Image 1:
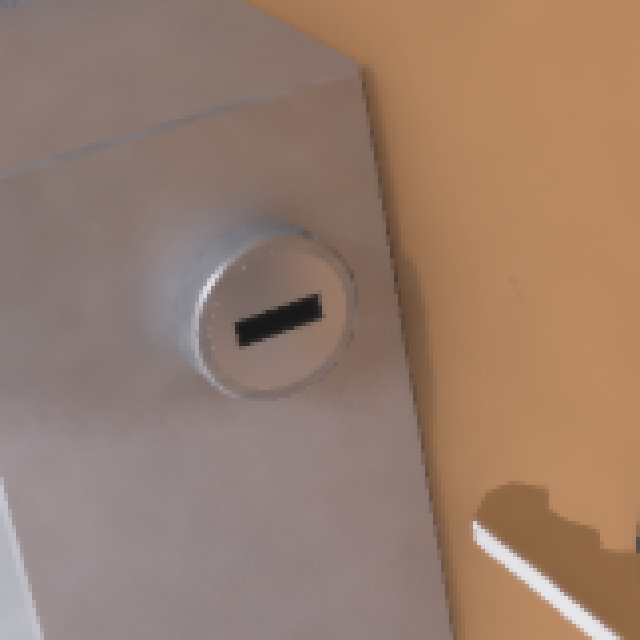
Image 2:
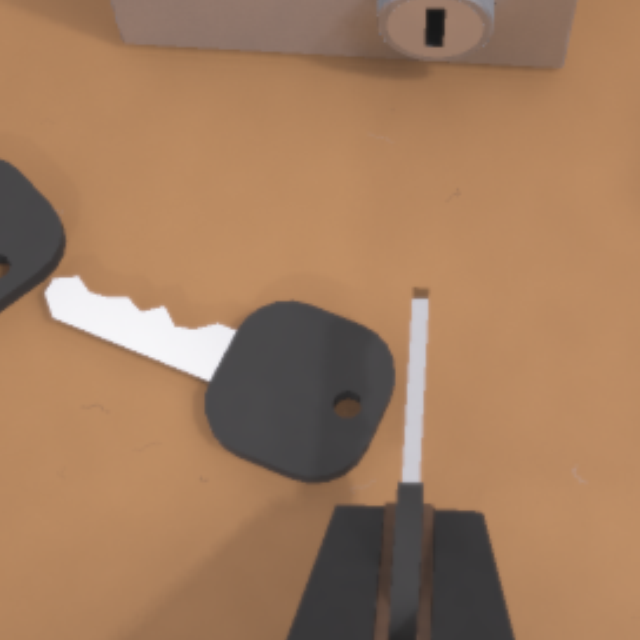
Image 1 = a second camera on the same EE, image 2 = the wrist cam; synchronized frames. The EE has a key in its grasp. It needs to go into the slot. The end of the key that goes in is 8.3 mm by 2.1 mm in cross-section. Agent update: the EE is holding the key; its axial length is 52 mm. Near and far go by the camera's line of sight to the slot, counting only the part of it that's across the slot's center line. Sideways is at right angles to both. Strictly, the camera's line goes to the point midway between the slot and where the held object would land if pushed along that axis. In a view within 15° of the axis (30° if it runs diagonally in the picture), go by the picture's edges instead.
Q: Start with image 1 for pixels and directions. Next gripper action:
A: It's lined up and straight, so guide it straight in.
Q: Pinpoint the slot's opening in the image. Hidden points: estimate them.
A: (279, 320)
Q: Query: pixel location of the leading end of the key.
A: (500, 497)
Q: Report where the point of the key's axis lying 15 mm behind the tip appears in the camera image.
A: (597, 573)
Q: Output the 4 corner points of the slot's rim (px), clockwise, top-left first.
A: (232, 322), (319, 292), (323, 318), (238, 349)
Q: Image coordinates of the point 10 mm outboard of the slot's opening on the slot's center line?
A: (323, 355)
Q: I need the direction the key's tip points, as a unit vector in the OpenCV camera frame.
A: [-0.61, -0.29, 0.73]
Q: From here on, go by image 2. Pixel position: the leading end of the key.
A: (420, 292)
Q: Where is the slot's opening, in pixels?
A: (435, 27)
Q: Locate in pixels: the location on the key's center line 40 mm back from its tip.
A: (404, 595)
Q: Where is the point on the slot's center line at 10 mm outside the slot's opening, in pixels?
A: (432, 82)
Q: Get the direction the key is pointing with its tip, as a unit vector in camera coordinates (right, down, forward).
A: [0.04, -0.89, 0.46]
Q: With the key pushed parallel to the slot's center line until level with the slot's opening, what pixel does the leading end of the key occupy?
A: (435, 26)
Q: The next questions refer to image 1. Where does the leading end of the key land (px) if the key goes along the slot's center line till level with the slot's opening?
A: (275, 321)
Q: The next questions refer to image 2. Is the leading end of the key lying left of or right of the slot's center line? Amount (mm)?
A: 0 mm
